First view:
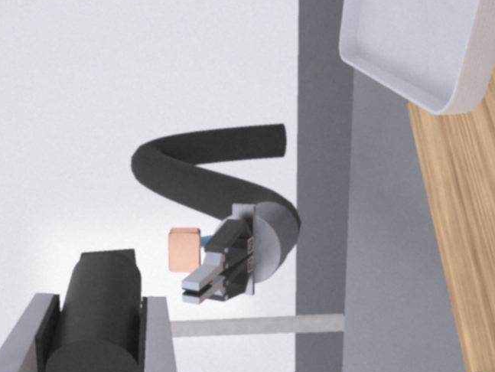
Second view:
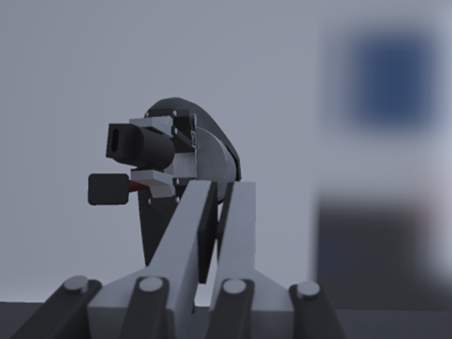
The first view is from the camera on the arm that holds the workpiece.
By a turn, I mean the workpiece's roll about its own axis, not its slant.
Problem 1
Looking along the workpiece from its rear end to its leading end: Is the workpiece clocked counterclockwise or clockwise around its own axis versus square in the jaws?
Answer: Counterclockwise
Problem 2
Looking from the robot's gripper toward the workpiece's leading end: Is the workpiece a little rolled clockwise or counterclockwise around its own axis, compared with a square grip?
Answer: Counterclockwise
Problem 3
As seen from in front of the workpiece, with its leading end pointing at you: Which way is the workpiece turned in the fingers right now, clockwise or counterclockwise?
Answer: Clockwise
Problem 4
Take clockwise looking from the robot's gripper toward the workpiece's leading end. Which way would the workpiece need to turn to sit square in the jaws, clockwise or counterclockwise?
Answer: Clockwise
